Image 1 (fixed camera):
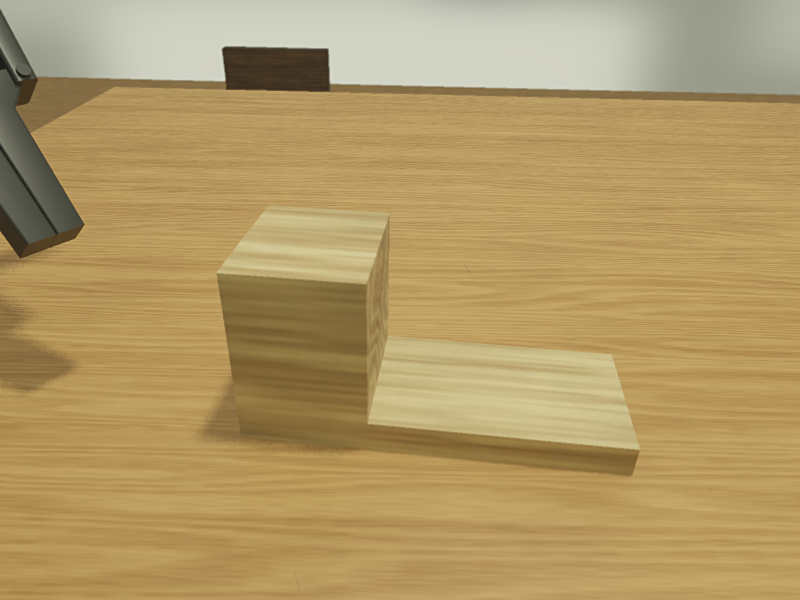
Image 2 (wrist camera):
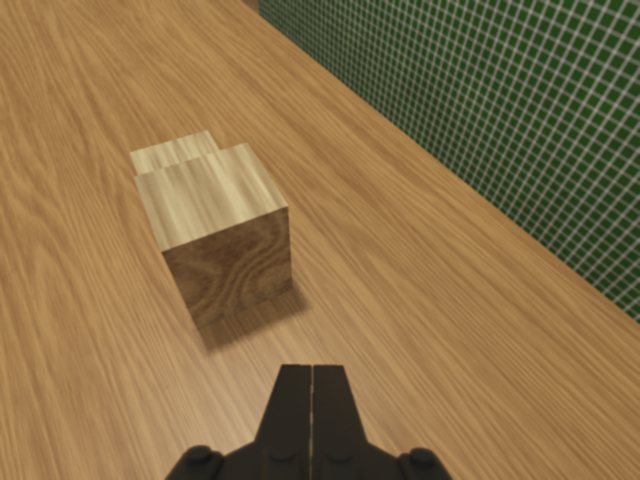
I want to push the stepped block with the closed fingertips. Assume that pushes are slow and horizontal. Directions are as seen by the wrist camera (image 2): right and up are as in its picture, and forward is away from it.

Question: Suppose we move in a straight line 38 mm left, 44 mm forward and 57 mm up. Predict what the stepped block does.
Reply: It slides along with almost no turn.
